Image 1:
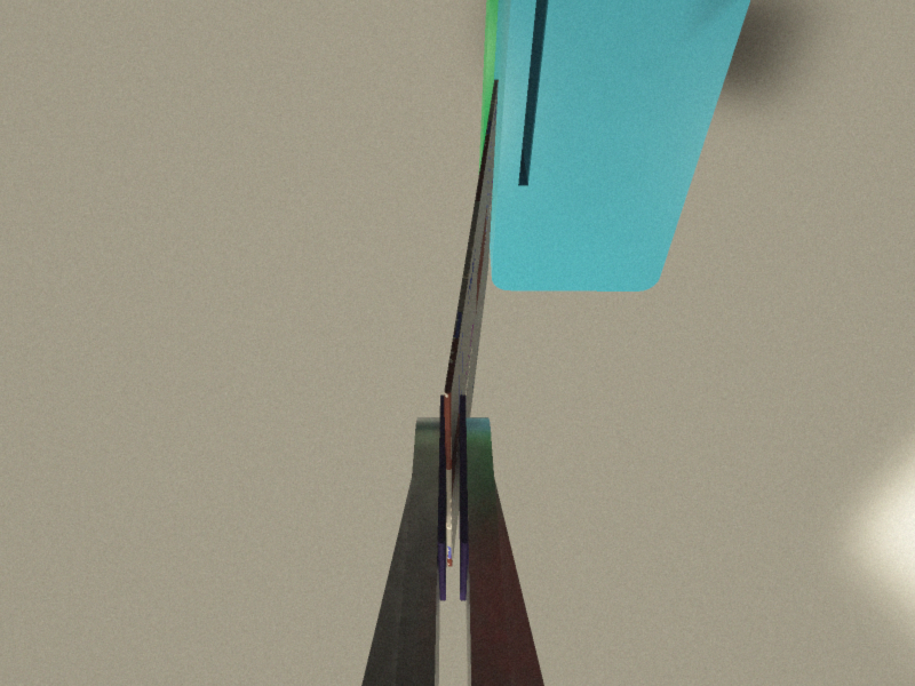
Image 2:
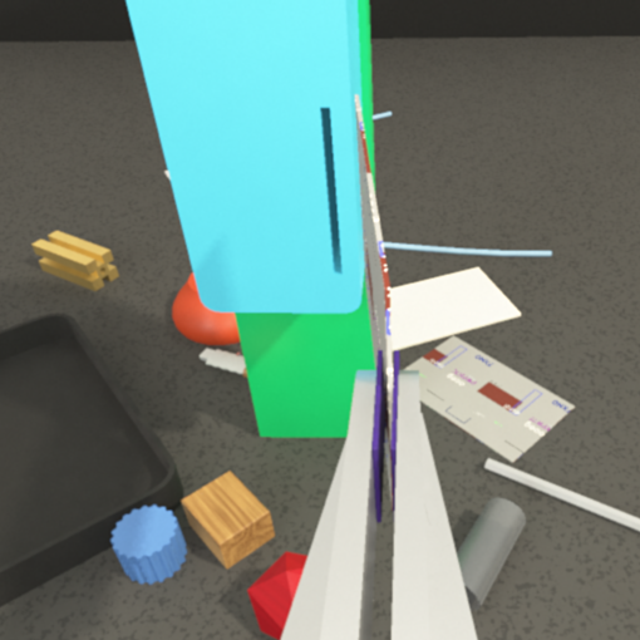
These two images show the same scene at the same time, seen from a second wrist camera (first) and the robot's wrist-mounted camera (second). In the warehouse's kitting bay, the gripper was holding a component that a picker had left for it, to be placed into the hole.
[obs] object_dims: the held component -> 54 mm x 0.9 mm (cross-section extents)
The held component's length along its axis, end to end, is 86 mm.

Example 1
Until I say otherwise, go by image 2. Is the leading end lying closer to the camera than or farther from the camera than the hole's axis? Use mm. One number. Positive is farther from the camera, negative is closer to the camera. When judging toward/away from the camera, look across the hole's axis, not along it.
-14.8

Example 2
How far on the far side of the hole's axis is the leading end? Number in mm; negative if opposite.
-14.8

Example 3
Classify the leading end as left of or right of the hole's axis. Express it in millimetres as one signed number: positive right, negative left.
8.4

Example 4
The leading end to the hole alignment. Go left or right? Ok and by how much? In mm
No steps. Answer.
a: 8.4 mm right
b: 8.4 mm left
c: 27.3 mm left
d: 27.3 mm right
b

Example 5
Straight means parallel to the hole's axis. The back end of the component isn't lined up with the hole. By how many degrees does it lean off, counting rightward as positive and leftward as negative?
+6.4°

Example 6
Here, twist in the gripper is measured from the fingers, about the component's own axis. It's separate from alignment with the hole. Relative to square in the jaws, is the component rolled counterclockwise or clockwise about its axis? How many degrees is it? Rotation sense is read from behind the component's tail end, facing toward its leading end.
counterclockwise, 0.1 degrees

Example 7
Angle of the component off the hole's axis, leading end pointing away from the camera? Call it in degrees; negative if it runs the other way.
2.5

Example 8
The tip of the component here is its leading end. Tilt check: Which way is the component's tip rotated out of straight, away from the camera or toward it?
The tip is rotated 2.5° away from the camera.

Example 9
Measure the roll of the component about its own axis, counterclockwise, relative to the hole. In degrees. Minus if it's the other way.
0.5
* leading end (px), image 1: [491, 185]
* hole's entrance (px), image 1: [532, 92]
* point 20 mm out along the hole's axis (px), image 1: [540, 130]
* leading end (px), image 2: [362, 196]
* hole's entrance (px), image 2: [332, 198]
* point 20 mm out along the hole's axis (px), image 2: [326, 231]
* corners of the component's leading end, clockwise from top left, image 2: [354, 100], [358, 99], [368, 276], [365, 276]
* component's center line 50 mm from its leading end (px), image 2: [376, 300]
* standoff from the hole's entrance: 23.3 mm
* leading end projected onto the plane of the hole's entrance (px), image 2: [366, 158]
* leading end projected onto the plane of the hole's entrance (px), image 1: [487, 137]

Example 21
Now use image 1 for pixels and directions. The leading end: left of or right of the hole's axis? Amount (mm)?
left, 13.4 mm
